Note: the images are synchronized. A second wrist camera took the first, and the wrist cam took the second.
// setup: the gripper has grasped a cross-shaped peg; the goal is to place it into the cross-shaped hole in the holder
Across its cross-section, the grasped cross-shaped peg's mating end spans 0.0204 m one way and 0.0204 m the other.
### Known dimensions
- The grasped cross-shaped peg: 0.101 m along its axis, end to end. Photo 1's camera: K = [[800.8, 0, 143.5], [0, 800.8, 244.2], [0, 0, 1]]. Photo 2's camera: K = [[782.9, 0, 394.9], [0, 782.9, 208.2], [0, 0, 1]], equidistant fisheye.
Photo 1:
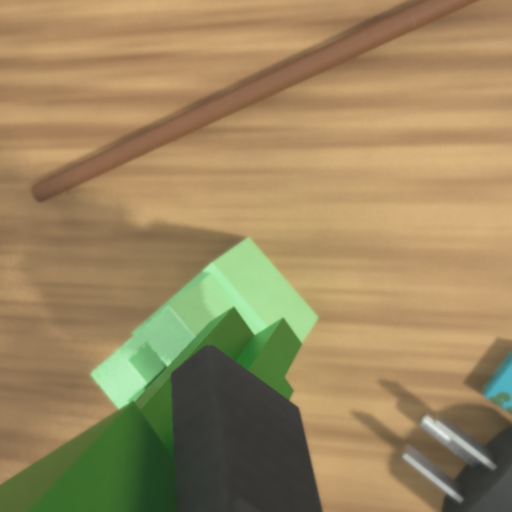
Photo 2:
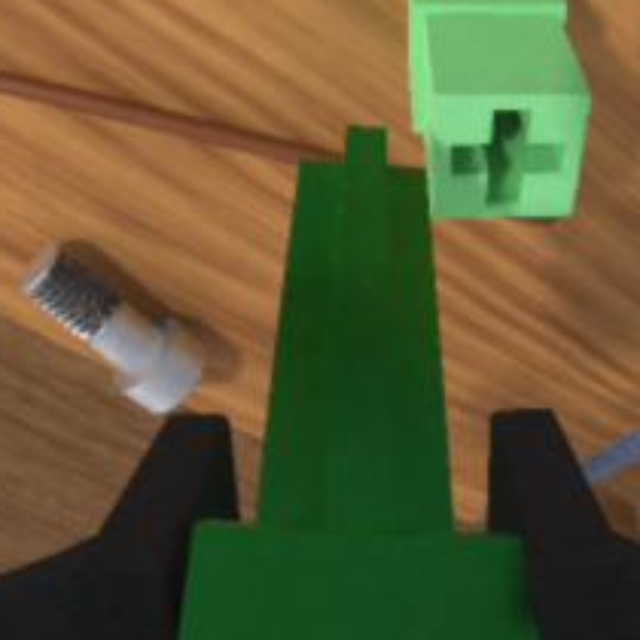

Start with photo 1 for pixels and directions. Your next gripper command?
Roll the cross-shaped peg 6° anticlockwise, as seen from its back end. Shift the cross-shaped peg 22.3 mm to the left and 14.2 mm toward the bottom of the picture. Then guide it straight in.
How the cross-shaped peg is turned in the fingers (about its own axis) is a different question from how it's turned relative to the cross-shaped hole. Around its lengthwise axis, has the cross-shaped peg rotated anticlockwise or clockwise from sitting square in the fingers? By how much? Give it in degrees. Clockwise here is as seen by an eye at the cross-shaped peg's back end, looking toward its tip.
Clockwise, 6°
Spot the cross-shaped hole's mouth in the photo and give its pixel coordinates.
(166, 387)
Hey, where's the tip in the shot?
(251, 355)
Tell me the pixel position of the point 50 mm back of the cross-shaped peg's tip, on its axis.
(170, 473)
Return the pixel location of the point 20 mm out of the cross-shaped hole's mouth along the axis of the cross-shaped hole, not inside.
(131, 421)
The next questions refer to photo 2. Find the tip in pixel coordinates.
(361, 179)
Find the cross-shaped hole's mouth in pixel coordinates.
(508, 160)
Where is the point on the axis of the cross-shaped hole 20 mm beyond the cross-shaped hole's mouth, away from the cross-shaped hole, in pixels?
(524, 234)
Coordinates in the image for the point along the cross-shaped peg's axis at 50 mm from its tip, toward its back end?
(355, 434)
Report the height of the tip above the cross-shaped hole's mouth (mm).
11.5 mm
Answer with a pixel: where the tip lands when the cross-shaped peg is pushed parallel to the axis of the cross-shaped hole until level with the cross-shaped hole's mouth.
(362, 138)
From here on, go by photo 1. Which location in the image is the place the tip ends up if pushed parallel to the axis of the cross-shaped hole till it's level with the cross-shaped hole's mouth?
(264, 338)
